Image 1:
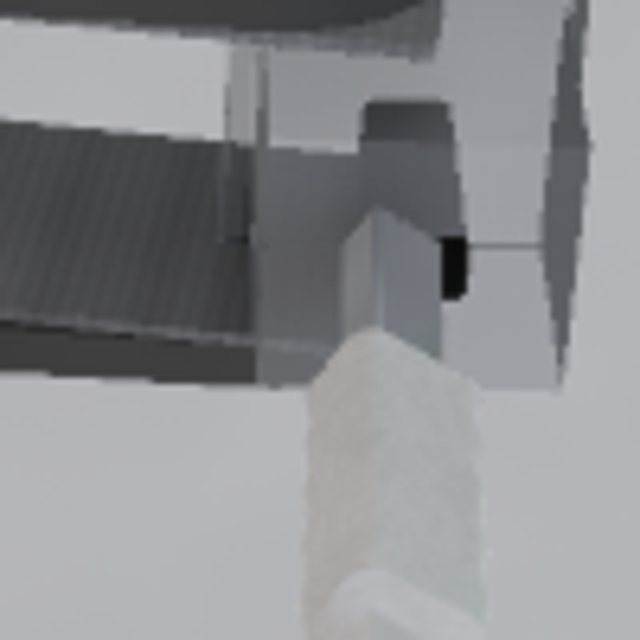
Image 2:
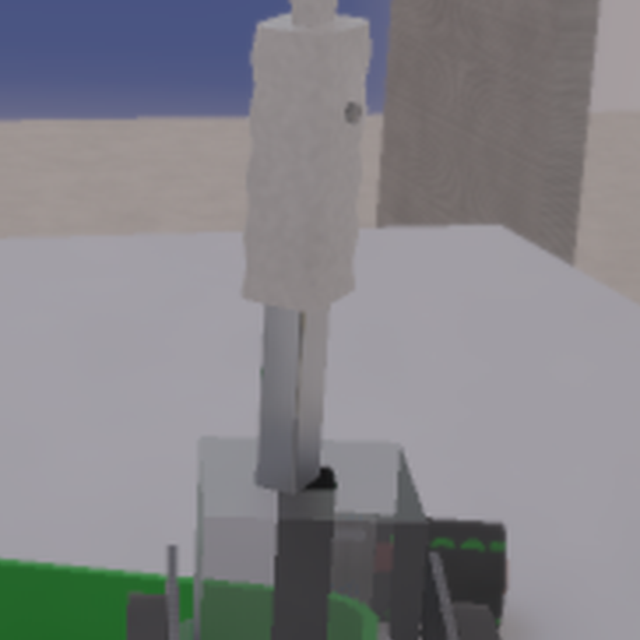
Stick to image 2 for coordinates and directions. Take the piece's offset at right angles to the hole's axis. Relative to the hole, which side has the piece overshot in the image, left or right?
Left
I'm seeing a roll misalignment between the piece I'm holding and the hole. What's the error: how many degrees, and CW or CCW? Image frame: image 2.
31° CW
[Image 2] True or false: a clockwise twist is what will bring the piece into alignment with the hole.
False
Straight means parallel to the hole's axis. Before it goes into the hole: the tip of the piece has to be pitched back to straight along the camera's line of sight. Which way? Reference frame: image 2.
Toward the lens
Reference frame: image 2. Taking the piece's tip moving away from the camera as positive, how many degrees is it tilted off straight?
3°
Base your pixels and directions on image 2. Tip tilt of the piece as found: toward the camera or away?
As found, the tip is tilted 3° away from the camera.
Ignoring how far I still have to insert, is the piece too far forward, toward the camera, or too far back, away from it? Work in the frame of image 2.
It's too far forward.
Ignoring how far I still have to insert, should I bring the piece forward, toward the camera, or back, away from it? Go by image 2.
I should bring it back.
